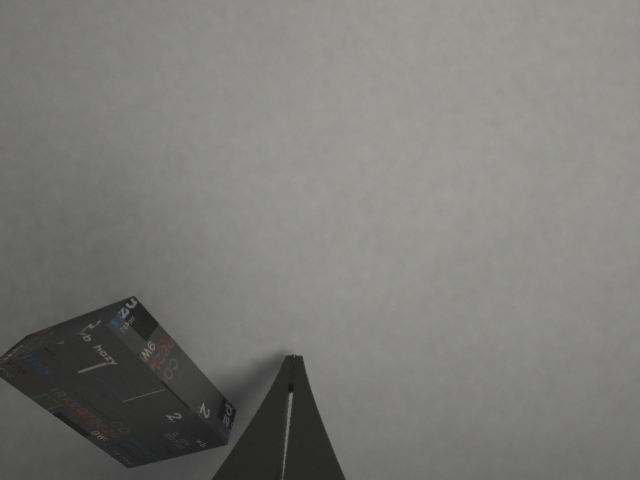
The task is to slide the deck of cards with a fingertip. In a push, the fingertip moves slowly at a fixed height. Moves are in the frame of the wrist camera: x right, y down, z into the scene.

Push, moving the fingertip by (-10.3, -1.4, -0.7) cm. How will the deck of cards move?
It slides, and turns counterclockwise by about 35° (seen from above).

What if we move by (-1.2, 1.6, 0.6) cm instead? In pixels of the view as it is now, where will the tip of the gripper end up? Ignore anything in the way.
(271, 387)

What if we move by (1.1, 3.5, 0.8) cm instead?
(317, 422)

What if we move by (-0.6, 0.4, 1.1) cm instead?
(284, 357)
